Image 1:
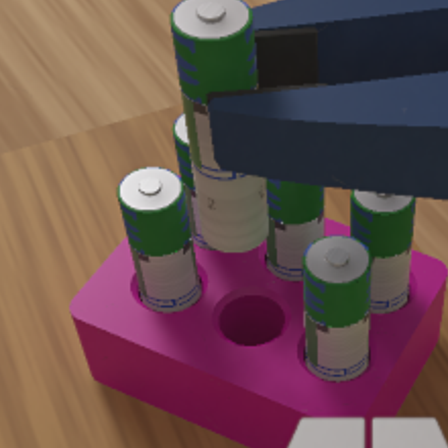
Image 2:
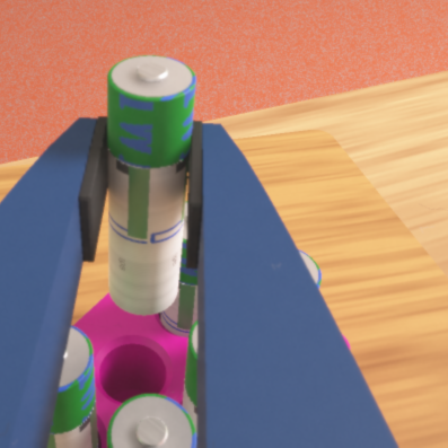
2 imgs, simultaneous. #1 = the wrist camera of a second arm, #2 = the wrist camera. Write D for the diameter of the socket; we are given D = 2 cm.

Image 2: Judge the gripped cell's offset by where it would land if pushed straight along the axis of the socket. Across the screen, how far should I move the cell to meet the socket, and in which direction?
2.6 mm to the left
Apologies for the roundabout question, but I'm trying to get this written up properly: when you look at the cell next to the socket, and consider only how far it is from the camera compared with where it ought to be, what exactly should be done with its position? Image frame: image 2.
Move it closer to the camera
